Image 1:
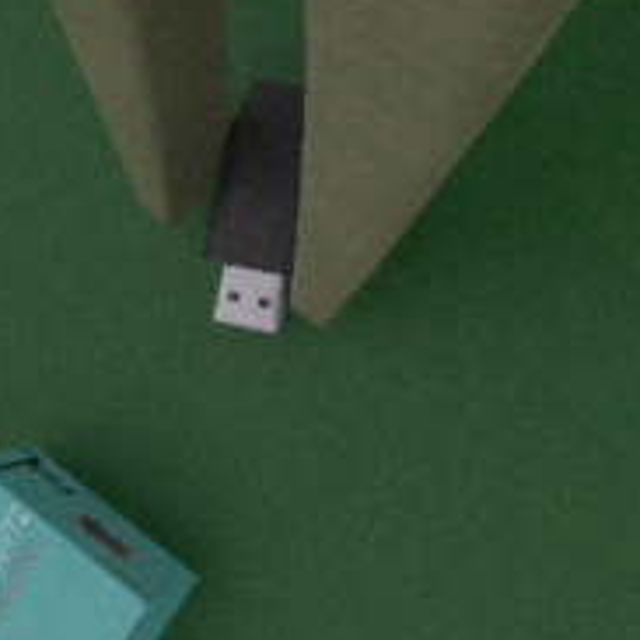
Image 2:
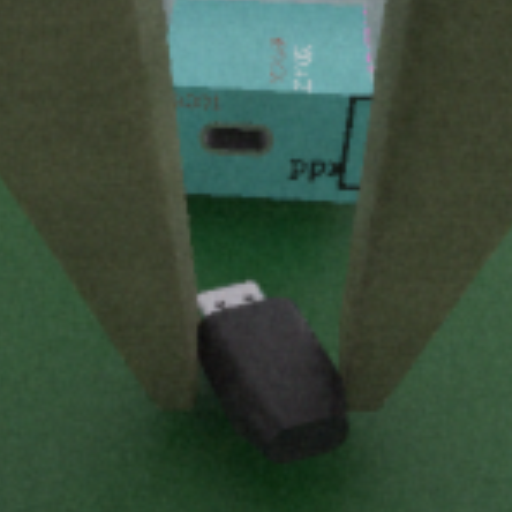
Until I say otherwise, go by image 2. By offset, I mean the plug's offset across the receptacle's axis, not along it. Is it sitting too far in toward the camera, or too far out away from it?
Too far out away from it
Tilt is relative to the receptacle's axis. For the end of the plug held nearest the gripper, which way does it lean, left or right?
right
